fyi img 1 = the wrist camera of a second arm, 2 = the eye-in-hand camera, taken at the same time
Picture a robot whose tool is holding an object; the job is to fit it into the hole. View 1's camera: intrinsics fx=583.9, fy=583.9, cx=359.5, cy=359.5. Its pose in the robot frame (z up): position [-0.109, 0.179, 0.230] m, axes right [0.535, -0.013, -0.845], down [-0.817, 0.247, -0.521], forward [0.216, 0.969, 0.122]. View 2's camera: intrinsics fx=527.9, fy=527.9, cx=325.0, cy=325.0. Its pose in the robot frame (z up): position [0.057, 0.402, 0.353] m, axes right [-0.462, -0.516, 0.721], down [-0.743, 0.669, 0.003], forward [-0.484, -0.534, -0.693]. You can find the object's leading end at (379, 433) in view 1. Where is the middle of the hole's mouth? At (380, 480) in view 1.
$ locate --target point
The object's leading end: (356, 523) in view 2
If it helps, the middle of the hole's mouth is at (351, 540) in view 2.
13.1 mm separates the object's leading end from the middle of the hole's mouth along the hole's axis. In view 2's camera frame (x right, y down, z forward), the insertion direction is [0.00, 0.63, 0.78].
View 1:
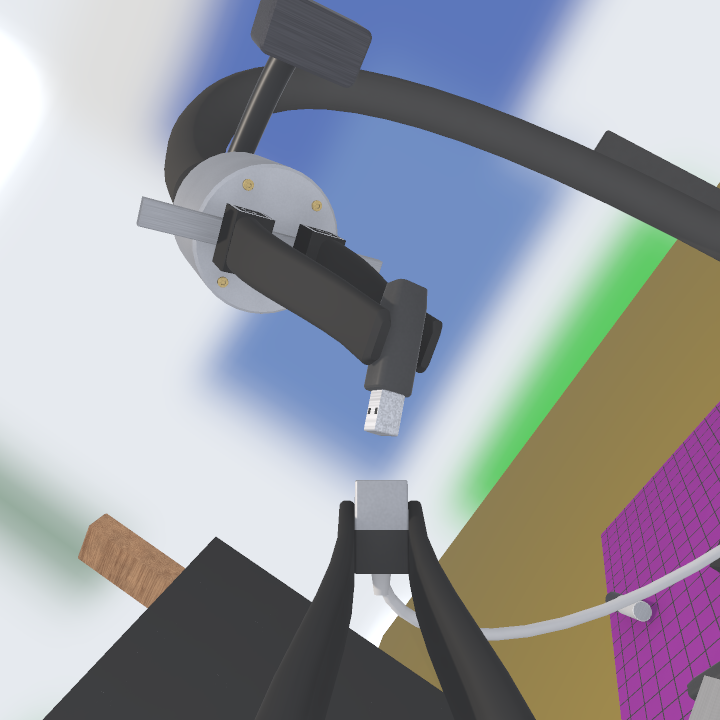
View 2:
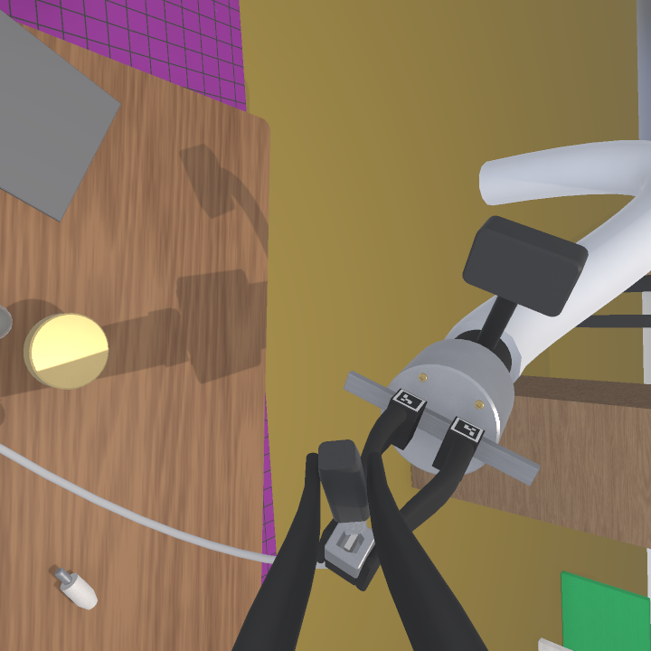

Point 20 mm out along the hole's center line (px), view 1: (379, 410)
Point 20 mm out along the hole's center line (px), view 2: (353, 521)
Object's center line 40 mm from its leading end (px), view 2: (339, 463)
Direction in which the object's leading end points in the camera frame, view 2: [0.16, 0.70, 0.70]
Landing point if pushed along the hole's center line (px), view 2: (354, 535)
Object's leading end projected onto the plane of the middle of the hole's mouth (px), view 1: (379, 480)
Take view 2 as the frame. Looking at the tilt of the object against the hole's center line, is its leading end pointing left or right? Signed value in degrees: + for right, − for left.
10
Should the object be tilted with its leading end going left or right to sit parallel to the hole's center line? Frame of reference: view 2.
Left
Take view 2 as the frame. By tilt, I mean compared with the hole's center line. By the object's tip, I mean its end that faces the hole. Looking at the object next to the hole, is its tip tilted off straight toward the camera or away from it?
Its tip is tilted off toward the camera.
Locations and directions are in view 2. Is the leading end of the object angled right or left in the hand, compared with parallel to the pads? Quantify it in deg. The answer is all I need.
Right, 9 degrees
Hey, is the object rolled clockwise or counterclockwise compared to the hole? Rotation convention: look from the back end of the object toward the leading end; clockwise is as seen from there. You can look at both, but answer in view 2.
Counterclockwise
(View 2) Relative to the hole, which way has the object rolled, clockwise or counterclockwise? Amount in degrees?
Counterclockwise, 32 degrees
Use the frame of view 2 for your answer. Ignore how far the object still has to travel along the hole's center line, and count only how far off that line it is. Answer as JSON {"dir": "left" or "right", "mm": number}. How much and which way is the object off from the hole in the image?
{"dir": "right", "mm": 1.1}
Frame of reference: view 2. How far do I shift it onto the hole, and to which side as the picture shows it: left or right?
1.1 mm to the left
